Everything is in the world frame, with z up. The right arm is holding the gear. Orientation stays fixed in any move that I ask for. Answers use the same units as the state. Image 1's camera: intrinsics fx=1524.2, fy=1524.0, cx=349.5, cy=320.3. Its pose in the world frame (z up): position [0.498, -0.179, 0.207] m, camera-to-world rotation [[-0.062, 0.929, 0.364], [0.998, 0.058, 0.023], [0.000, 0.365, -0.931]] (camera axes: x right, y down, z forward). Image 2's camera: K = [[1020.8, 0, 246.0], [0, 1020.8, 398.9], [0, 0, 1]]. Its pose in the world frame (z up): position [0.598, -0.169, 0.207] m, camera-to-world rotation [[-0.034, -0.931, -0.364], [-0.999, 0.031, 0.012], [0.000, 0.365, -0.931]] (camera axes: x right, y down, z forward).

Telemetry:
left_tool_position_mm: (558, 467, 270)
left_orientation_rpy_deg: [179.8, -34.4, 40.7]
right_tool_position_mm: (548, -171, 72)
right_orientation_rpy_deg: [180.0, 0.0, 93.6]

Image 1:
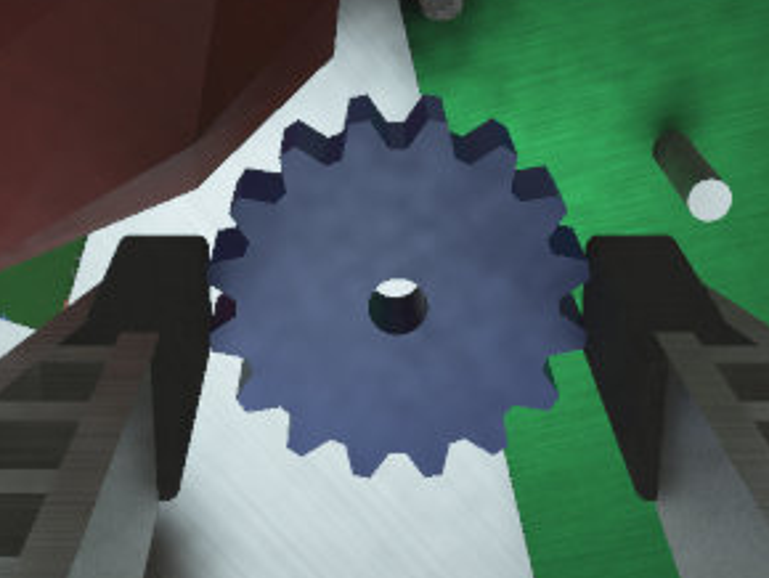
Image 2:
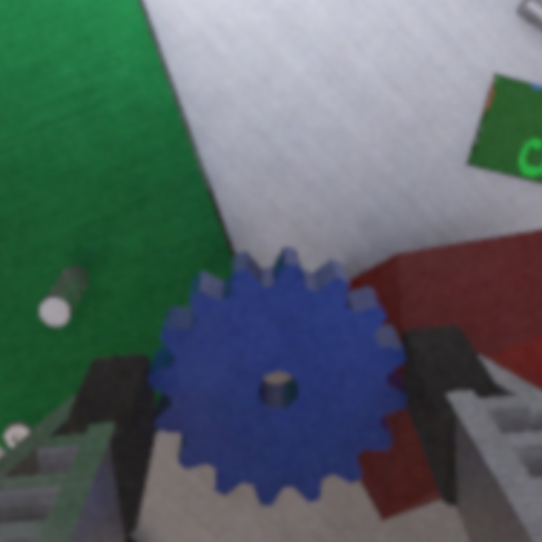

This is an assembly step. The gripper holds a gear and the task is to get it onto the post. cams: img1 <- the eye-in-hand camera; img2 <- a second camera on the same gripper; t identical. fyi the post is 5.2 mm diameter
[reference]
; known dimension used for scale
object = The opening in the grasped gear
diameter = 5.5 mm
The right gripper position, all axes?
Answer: (548, -171, 72)

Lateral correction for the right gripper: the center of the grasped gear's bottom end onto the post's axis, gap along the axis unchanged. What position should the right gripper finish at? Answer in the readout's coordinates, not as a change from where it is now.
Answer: (548, -133, 72)

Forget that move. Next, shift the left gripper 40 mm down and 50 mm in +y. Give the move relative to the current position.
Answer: (0, 50, -40)
